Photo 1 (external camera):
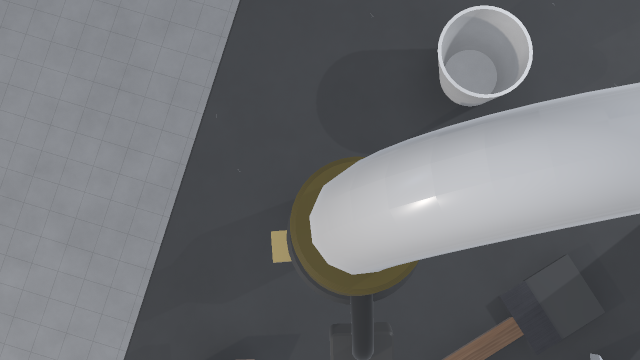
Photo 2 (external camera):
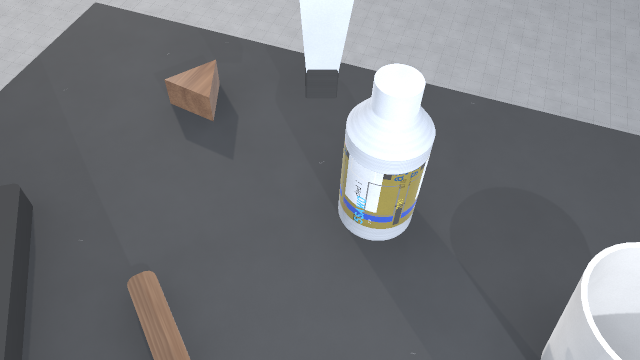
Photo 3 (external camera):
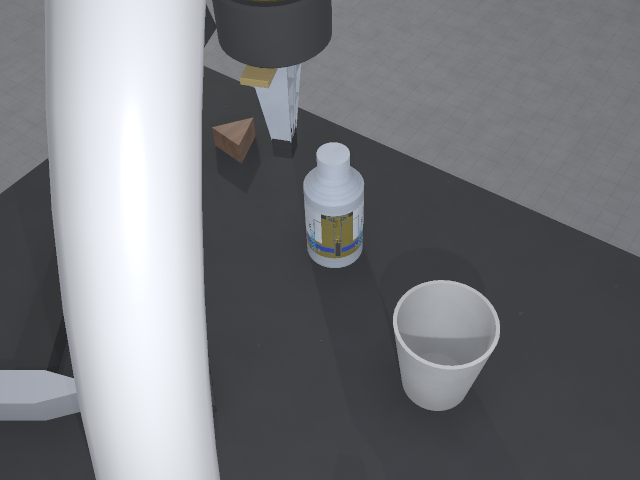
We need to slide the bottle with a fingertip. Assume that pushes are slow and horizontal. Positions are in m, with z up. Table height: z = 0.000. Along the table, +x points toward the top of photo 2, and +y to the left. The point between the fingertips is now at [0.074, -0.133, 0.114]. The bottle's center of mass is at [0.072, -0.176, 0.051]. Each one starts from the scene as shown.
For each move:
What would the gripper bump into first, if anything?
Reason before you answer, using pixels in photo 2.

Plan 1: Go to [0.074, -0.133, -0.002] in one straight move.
Path of the gripper's tip: [320, 87] to [315, 207]
Height above the table: 0.114 m to -0.002 m
After 0.108 m, the body of the gripper hits the bottle at [377, 71].
Answer: The bottle

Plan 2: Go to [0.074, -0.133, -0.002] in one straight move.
Path of the gripper's tip: [320, 87] to [315, 207]
Height above the table: 0.114 m to -0.002 m
After 0.108 m, the body of the gripper hits the bottle at [377, 71].
Answer: The bottle

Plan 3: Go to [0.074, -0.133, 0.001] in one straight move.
Path of the gripper's tip: [320, 87] to [315, 205]
Height above the table: 0.114 m to 0.001 m
After 0.107 m, the body of the gripper hits the bottle at [377, 70].
Answer: The bottle
